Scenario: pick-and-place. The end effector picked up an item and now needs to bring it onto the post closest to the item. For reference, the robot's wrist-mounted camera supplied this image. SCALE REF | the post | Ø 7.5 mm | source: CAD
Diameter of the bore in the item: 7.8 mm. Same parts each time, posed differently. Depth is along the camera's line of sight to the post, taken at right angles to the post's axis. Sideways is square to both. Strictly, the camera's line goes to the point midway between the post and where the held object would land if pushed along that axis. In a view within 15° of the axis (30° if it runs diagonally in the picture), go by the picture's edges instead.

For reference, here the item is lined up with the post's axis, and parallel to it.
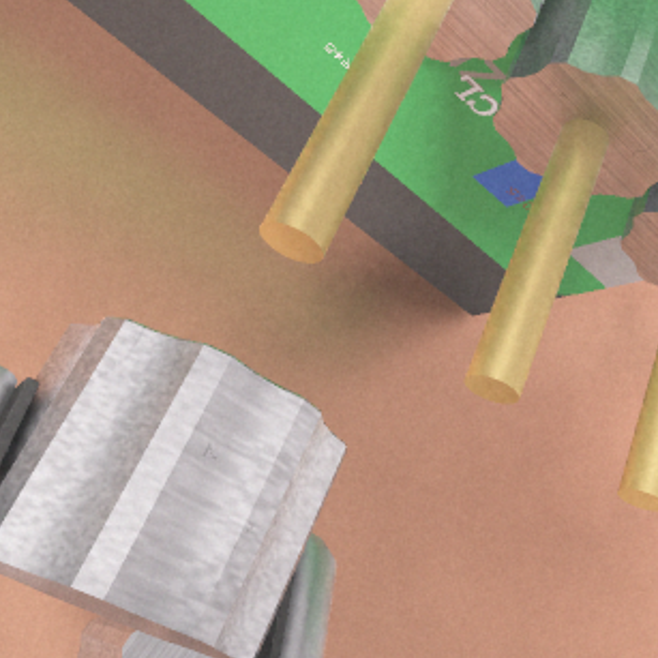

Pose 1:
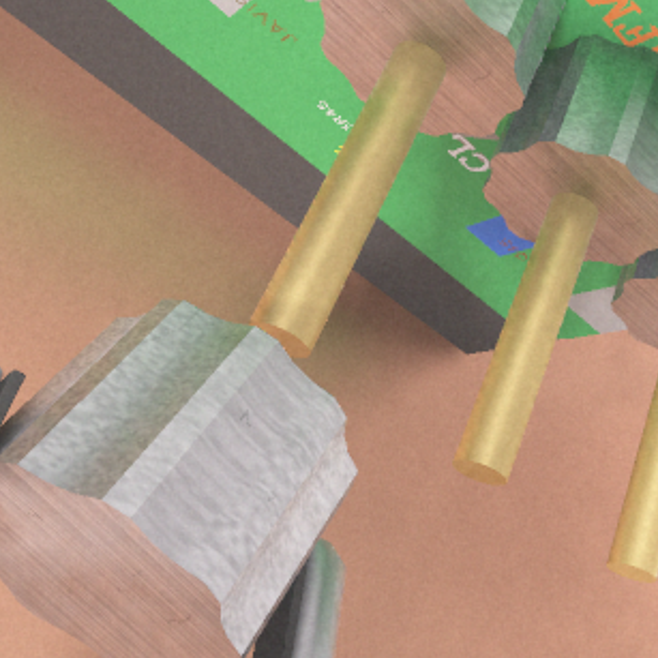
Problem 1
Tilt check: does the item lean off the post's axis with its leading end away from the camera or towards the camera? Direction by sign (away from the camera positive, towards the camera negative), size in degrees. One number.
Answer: 18
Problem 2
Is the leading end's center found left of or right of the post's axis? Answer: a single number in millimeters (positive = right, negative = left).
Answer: -1
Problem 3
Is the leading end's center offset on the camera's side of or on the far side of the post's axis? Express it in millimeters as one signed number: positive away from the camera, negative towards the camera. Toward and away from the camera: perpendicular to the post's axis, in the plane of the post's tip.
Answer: -2
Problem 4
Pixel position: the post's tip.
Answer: (278, 340)

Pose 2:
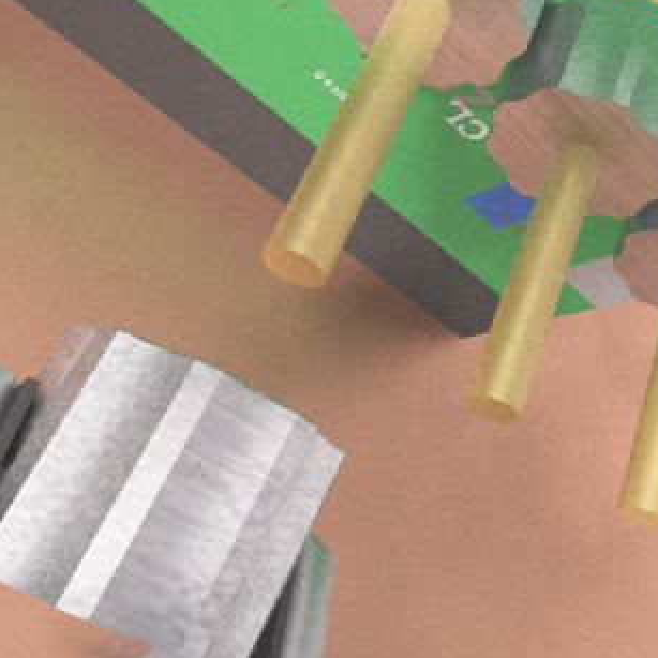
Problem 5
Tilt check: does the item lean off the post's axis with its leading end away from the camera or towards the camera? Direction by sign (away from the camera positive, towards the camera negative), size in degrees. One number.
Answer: -8
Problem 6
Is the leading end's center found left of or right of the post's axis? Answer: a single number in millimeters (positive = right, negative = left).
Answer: -2
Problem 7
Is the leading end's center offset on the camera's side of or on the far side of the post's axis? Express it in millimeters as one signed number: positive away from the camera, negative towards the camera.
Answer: -2
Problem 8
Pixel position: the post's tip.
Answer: (293, 268)

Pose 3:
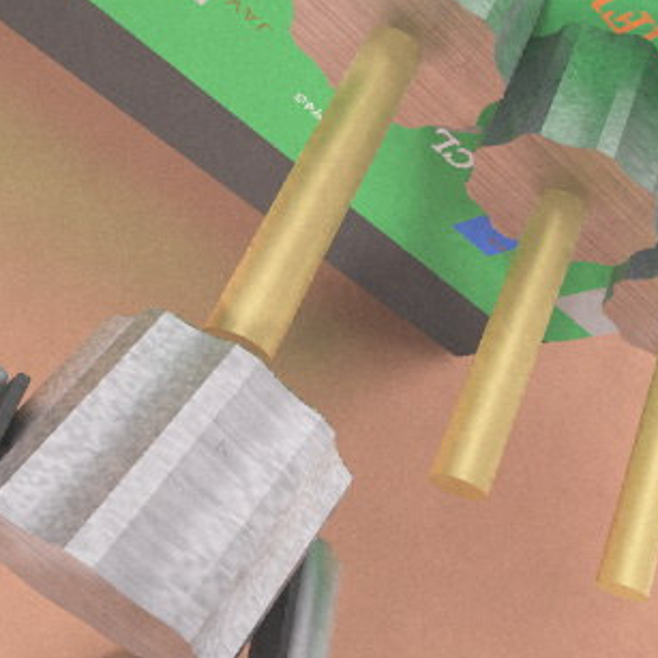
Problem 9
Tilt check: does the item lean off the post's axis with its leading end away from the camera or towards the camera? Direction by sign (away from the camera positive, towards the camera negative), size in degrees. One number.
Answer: 5
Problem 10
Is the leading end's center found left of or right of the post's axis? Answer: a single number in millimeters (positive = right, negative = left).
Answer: 2
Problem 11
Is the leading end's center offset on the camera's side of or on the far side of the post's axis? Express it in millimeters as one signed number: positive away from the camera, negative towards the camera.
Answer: 2
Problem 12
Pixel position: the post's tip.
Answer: (236, 347)

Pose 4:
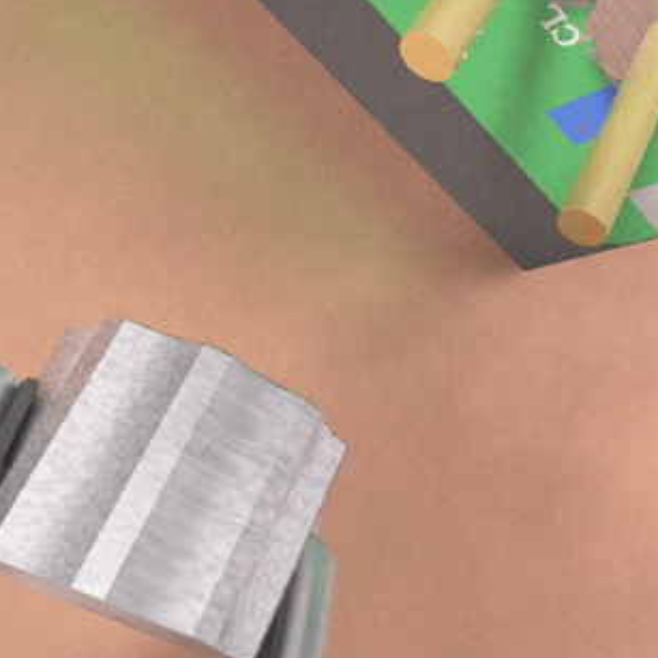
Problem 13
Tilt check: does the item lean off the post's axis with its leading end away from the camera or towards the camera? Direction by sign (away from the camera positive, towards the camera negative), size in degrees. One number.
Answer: -2
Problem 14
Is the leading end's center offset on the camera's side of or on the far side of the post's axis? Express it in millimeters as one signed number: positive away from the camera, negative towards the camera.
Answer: 3
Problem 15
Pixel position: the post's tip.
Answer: (427, 57)

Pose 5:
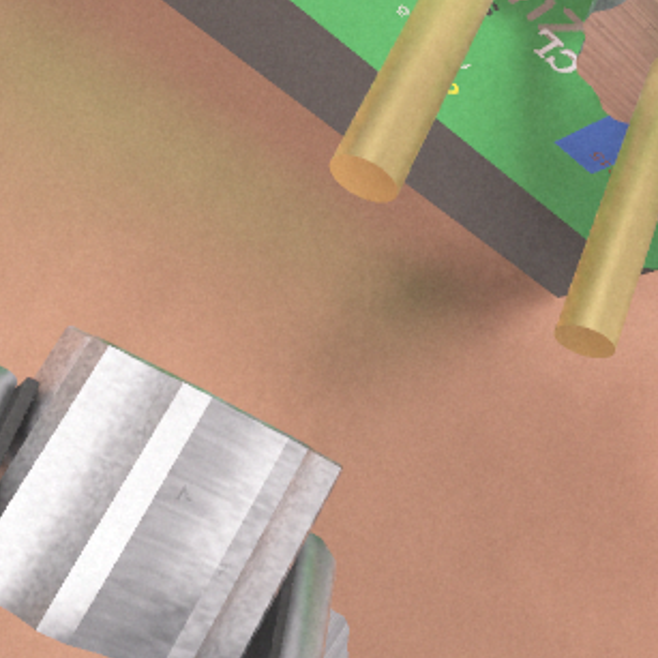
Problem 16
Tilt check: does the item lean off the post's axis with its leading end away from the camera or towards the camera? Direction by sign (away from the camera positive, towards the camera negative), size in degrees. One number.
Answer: -12
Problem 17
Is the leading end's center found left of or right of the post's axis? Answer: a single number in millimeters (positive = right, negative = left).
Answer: -3
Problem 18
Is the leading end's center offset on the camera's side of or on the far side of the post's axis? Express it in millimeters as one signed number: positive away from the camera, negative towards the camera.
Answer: 9
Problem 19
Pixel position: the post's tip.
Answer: (363, 179)

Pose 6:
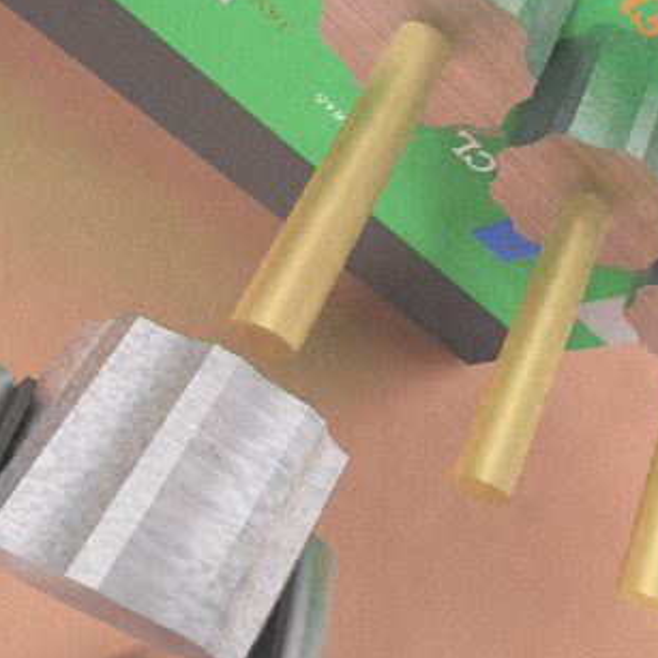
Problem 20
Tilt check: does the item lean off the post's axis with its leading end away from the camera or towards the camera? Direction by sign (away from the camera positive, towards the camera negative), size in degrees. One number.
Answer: 1
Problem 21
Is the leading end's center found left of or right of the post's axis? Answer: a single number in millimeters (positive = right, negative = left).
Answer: -1
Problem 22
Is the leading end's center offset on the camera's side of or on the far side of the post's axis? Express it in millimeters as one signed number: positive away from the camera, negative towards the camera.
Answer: 4
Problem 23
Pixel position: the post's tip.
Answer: (261, 340)

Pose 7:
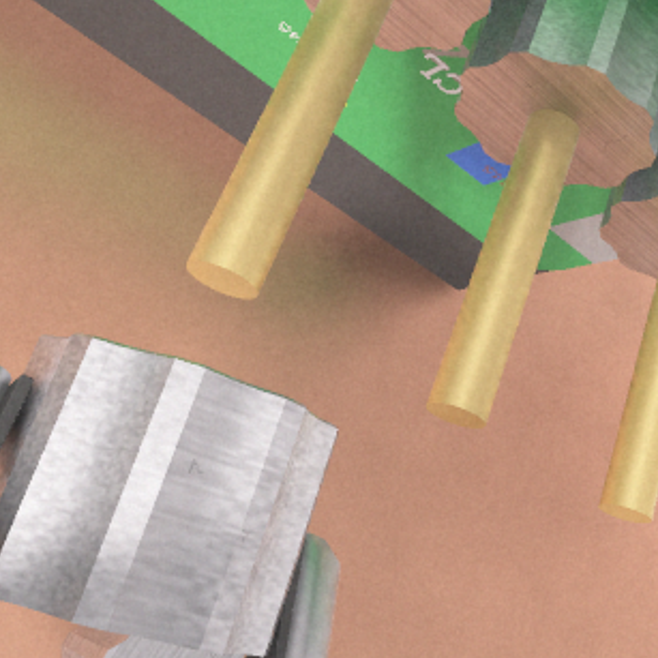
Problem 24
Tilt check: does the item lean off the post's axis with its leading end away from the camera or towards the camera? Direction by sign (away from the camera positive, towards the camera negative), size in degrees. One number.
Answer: -4
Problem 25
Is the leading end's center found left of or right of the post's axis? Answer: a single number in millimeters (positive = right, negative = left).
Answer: 2
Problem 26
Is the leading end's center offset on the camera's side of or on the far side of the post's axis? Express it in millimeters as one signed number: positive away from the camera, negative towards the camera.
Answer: 2
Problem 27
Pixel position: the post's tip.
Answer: (222, 280)
